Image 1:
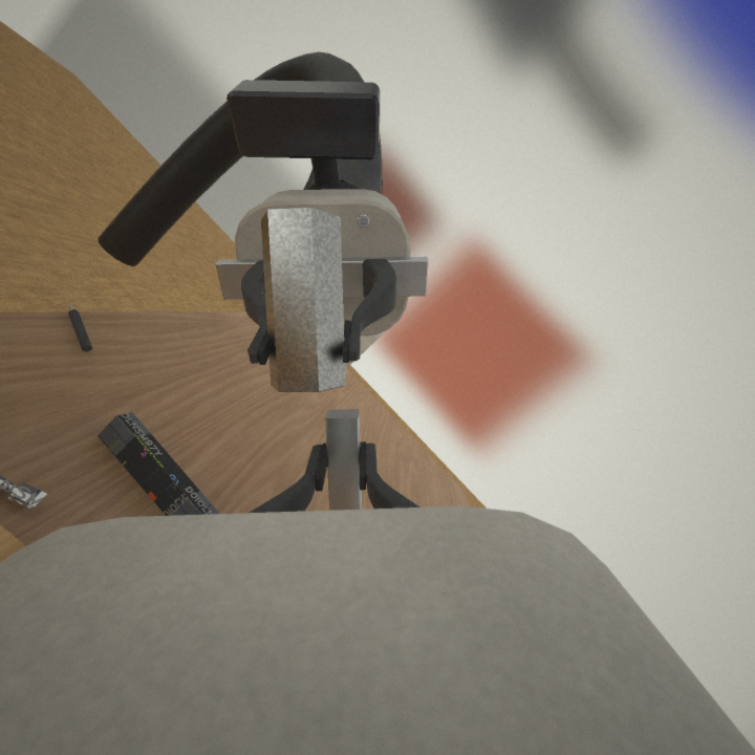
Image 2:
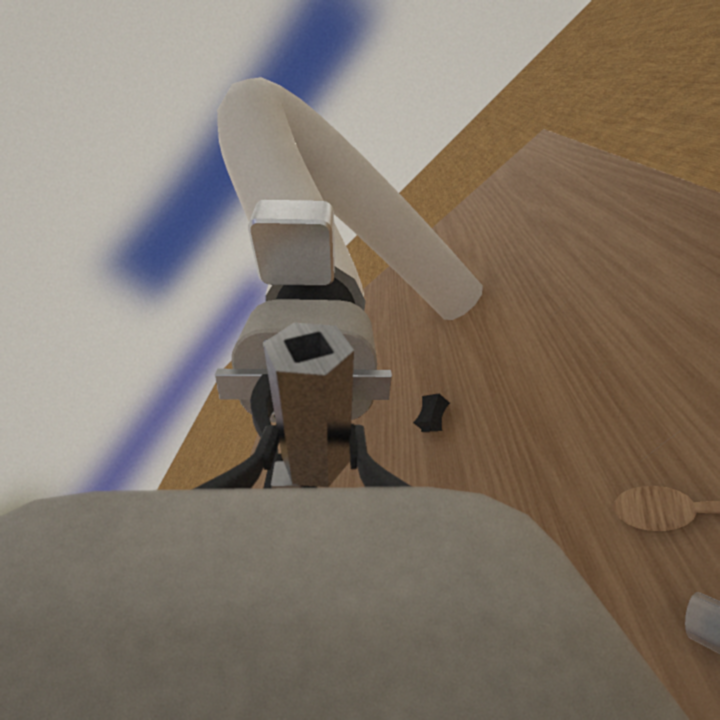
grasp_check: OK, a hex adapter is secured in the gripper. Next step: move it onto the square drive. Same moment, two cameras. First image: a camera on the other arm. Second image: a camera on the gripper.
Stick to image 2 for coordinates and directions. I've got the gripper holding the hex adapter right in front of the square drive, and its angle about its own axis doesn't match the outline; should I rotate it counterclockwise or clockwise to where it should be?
Rotate it 24° clockwise.
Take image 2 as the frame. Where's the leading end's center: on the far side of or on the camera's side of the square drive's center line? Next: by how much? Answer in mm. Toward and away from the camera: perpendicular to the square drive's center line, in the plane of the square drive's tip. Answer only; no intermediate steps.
Camera's side, 2.3 mm
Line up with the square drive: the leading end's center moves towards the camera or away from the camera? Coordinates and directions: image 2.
Away
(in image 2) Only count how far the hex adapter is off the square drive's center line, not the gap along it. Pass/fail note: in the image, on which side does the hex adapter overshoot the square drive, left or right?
Right
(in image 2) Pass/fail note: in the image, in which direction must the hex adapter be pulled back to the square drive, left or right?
Left
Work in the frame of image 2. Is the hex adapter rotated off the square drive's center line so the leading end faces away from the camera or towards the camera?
Away
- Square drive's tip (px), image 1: [342, 413]
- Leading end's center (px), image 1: [307, 386]
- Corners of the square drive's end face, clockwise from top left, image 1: [328, 409], [359, 408], [358, 417], [324, 418]
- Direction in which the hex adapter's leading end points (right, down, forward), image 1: [0.02, 0.99, 0.15]
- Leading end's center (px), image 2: [315, 459]
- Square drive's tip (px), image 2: [287, 473]
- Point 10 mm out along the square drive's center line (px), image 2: [284, 454]
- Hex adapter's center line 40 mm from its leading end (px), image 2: [309, 366]
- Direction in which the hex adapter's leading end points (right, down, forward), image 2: [-0.04, 0.77, 0.64]
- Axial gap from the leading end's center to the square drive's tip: 8.3 mm
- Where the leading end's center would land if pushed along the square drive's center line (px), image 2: [316, 474]
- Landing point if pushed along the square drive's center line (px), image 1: [309, 413]
